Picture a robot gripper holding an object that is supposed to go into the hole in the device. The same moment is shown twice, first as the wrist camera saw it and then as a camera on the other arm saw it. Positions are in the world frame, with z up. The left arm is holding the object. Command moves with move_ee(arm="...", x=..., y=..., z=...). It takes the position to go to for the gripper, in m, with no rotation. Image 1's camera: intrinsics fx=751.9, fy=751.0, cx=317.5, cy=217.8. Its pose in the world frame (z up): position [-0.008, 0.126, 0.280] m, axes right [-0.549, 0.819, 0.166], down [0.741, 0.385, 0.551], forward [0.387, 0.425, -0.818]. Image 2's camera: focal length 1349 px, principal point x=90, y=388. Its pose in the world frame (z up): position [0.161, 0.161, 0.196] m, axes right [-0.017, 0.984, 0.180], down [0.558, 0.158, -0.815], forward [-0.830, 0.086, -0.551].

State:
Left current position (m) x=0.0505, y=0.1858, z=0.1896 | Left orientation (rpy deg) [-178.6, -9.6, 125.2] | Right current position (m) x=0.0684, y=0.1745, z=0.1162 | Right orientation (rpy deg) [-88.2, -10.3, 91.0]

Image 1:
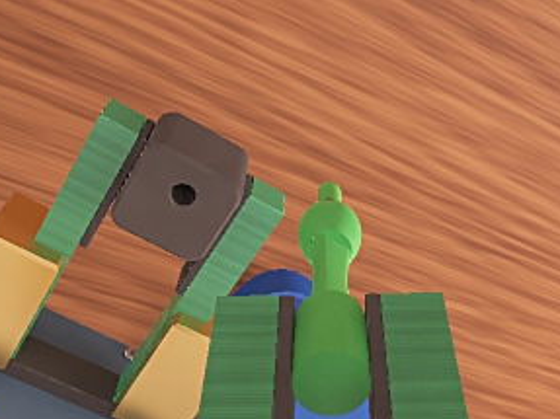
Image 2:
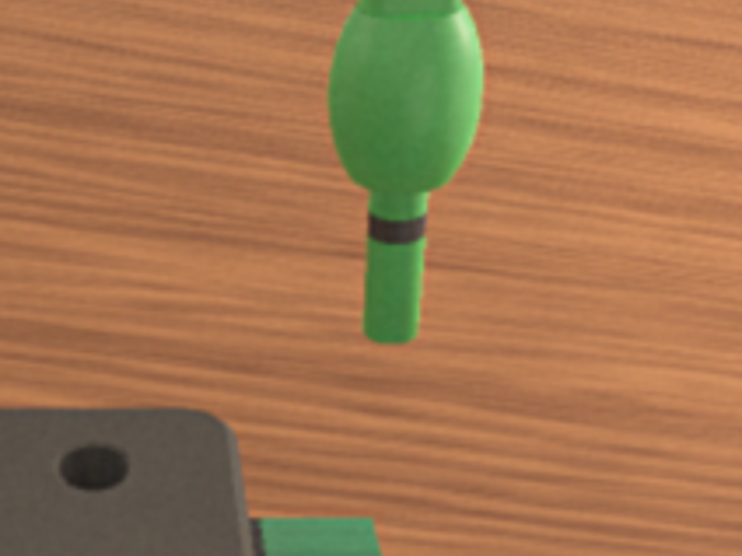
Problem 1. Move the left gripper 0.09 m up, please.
move_ee(arm="left", x=0.0505, y=0.1858, z=0.2796)
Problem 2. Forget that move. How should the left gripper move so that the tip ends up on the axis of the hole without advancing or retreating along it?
move_ee(arm="left", x=0.0701, y=0.1589, z=0.1840)
